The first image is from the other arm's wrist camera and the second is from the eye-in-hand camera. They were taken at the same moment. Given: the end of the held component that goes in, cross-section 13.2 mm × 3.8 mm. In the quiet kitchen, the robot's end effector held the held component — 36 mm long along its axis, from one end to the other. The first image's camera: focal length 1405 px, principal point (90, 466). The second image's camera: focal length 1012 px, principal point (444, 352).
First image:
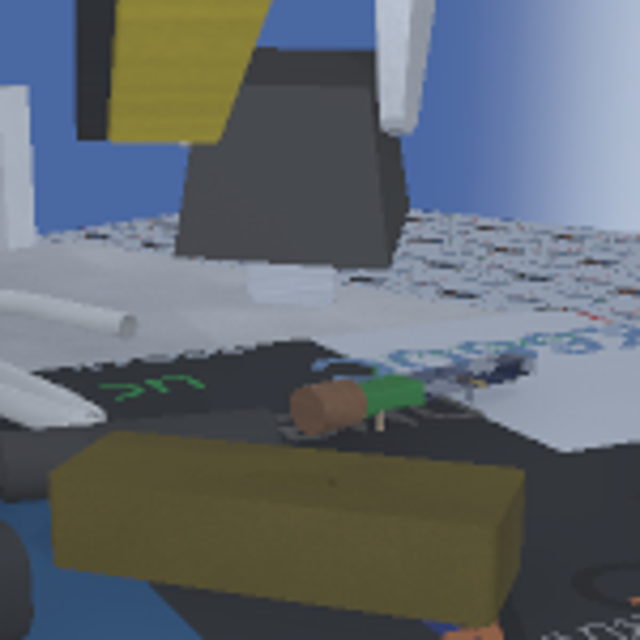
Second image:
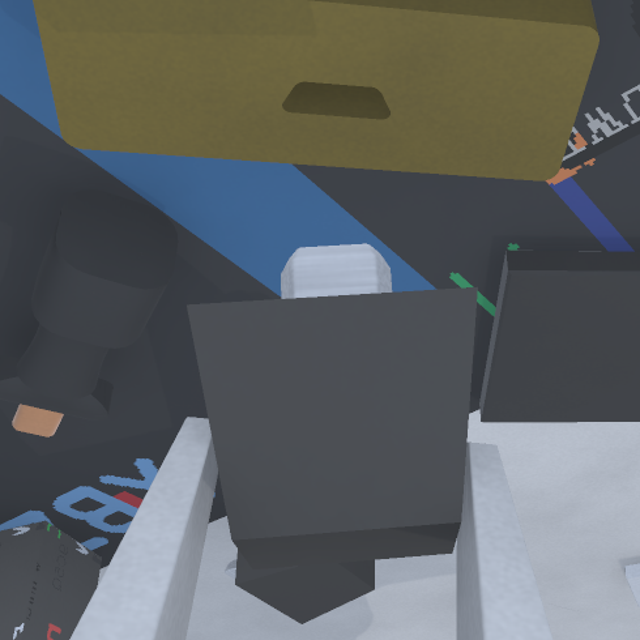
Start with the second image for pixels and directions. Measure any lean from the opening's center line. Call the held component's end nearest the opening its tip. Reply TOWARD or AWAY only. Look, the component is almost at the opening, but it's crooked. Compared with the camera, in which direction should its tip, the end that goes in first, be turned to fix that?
AWAY
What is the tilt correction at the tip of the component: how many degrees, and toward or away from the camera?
14° away from the camera
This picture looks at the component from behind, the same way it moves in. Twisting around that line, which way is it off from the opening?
Counterclockwise.
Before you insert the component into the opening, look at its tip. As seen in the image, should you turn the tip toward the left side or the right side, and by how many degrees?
The right side, 4 degrees
